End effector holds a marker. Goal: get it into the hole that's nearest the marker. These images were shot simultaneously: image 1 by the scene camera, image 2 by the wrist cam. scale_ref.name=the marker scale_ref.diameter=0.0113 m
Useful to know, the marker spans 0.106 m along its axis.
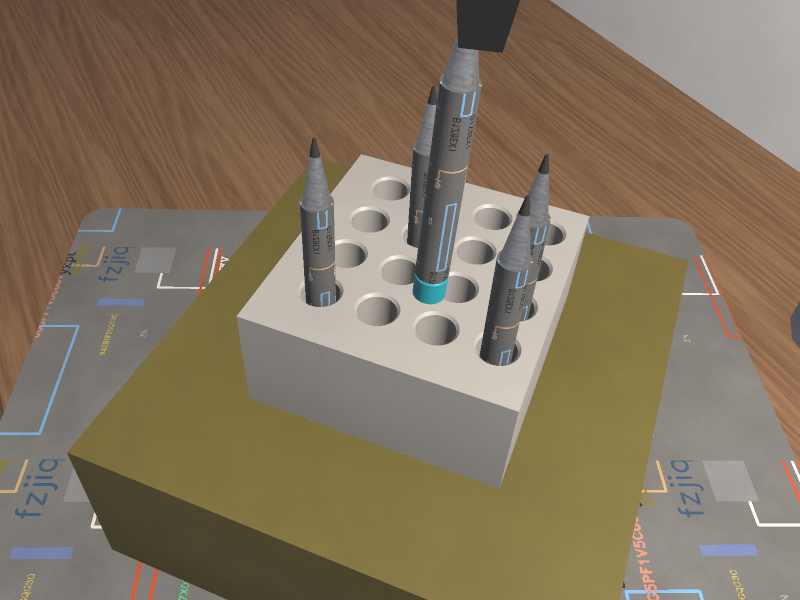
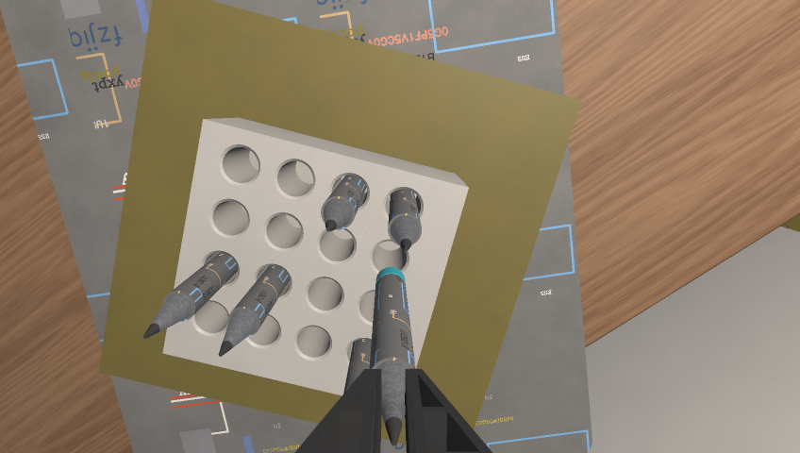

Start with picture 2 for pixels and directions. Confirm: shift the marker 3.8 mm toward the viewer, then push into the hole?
No. Tilt the marker's back end 2 degrees away from the viewer, pivoting on its leading end. Then make that move, and slide it straight in.
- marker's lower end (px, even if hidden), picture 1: (428, 294)
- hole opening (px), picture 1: (436, 327)
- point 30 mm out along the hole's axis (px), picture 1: (443, 265)
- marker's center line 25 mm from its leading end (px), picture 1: (436, 239)
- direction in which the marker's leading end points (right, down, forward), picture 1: [-0.08, 0.68, 0.72]
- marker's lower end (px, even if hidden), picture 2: (390, 280)
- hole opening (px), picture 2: (389, 258)
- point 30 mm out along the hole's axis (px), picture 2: (388, 281)
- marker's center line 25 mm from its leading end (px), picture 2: (390, 301)
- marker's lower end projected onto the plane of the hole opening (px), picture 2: (390, 267)
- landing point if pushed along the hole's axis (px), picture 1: (425, 327)
